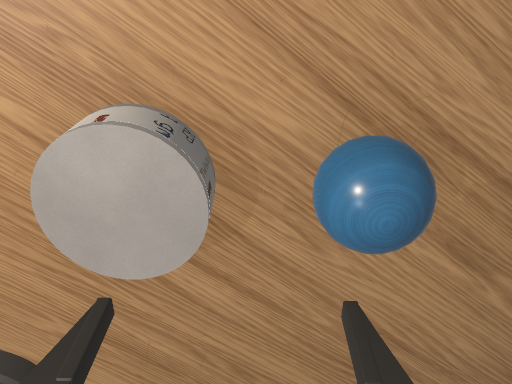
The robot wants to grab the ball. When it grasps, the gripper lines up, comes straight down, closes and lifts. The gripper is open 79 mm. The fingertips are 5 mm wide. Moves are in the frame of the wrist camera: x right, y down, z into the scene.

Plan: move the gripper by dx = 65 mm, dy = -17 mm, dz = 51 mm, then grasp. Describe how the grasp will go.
It slips out of the fingers as they lift.
